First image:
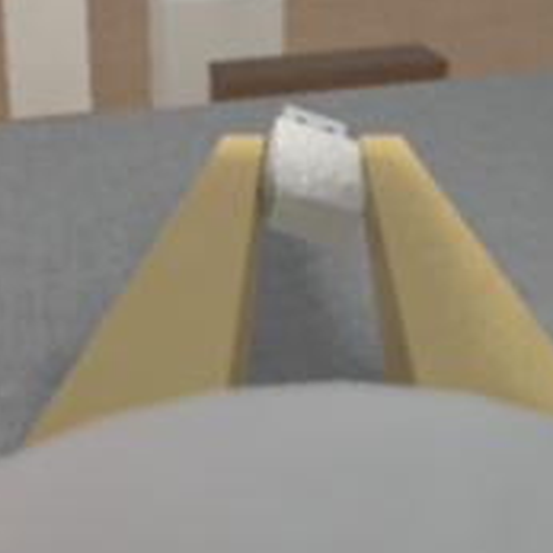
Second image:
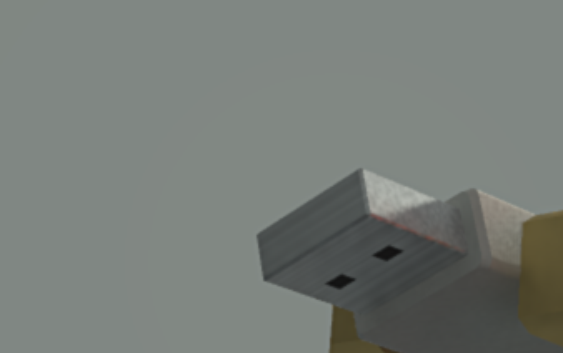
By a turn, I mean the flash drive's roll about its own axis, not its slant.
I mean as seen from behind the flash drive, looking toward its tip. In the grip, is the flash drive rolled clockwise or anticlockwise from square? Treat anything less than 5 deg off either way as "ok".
clockwise

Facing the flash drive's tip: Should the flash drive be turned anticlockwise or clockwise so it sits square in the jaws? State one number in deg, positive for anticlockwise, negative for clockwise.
-18.9

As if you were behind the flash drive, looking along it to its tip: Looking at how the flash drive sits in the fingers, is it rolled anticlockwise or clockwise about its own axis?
clockwise

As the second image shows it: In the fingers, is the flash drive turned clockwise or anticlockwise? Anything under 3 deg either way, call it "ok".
anticlockwise
